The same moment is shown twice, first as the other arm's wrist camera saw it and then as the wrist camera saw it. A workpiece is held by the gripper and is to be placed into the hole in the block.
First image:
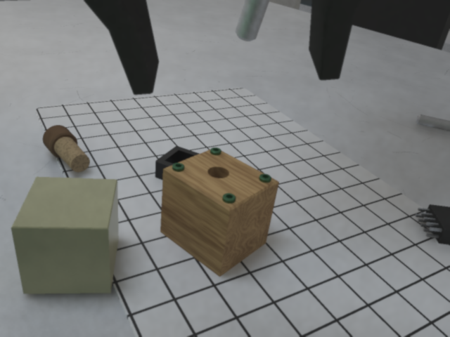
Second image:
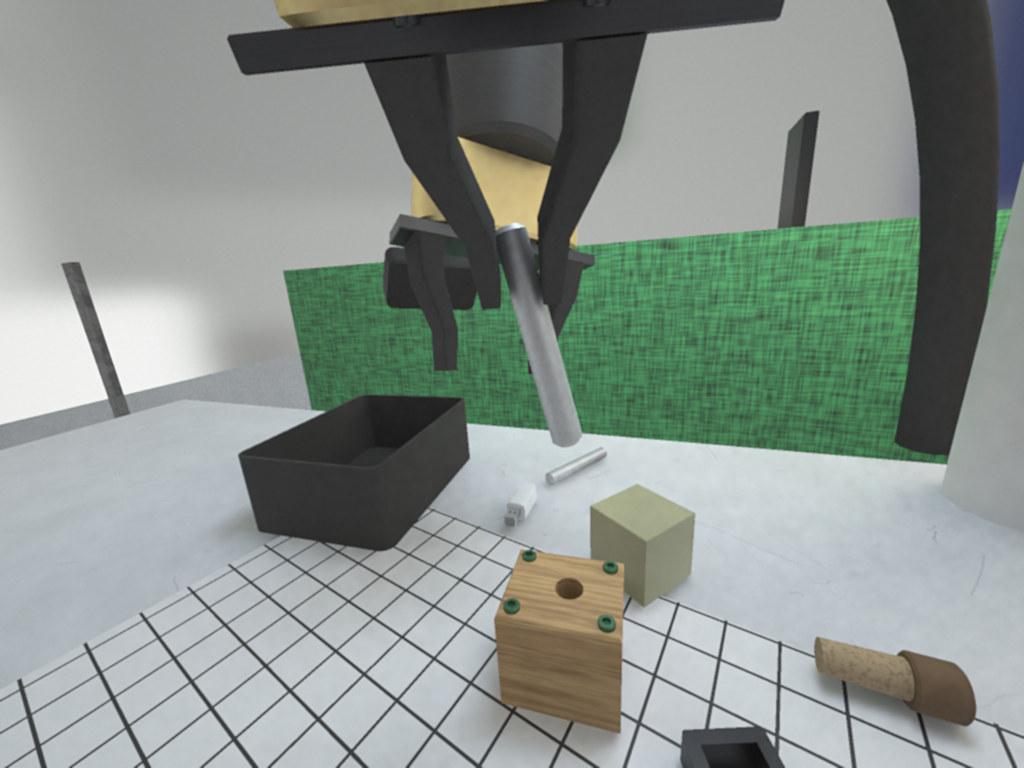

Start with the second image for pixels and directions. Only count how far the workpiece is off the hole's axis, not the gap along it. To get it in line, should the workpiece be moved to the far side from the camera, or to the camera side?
To the far side from the camera, 10.2 mm.

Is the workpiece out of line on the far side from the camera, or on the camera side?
On the camera side, 10.2 mm.

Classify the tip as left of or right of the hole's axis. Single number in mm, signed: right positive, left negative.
1.1

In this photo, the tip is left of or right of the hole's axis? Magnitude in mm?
Right, 1.1 mm

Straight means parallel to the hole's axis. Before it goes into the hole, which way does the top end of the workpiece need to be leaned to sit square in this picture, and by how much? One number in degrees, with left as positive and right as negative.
-13°

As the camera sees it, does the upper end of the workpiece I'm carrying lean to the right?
No

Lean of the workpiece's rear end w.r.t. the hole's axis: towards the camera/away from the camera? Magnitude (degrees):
Away, 2 degrees

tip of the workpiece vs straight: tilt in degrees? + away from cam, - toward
-2°
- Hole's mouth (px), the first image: (218, 172)
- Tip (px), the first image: (244, 37)
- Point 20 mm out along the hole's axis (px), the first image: (222, 138)
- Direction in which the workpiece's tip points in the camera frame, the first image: [-0.28, 0.73, 0.62]
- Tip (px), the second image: (568, 443)
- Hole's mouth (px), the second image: (569, 588)
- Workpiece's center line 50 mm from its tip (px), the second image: (527, 294)
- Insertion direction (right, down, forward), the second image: [0.06, 0.96, 0.27]
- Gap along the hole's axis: 67.9 mm
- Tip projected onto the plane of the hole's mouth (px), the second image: (572, 609)
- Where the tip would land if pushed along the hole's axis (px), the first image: (227, 164)

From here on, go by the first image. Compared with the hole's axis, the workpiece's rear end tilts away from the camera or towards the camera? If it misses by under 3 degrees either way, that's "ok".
Towards

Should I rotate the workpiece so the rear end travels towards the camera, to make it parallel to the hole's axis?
No
